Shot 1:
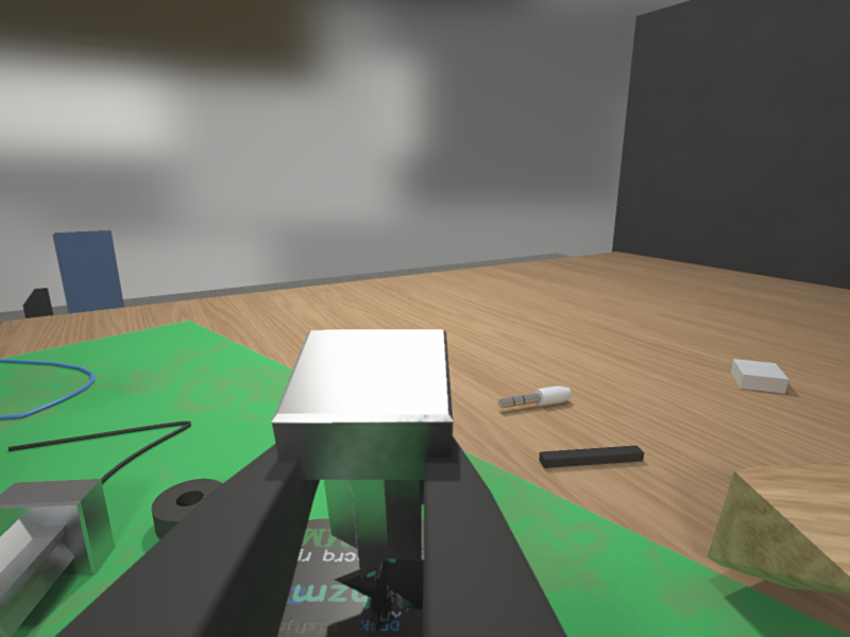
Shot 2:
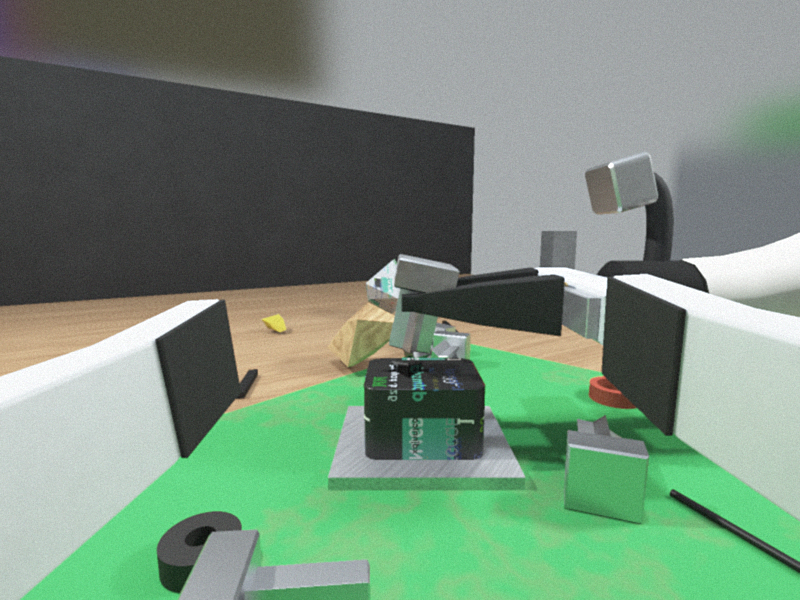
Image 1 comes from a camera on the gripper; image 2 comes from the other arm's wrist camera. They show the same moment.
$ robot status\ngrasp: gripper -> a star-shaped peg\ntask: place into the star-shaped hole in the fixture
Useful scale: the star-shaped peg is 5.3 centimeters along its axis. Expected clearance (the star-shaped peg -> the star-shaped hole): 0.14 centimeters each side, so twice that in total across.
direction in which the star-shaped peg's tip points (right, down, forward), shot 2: [-0.20, 0.97, 0.16]
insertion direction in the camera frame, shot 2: [0.00, 0.99, 0.16]
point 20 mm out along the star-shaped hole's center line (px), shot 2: (408, 336)
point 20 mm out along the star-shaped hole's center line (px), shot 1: (398, 517)
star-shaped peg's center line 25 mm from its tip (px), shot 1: (377, 465)
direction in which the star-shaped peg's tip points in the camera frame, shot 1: [0.00, 0.88, 0.47]
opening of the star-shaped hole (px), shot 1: (399, 580)
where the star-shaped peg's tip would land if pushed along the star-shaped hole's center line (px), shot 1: (382, 580)
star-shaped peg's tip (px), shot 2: (408, 348)
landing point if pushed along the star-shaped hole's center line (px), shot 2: (408, 370)

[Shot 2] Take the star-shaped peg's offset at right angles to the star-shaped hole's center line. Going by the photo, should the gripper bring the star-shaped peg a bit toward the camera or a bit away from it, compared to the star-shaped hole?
A bit away from the camera, 4.5 mm.

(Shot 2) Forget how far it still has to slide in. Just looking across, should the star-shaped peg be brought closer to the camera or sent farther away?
farther away
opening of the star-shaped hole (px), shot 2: (408, 368)
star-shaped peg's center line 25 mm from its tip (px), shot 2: (417, 308)
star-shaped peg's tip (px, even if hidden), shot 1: (381, 536)

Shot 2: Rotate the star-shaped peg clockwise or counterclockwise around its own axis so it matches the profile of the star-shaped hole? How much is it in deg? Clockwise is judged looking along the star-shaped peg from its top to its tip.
1° clockwise
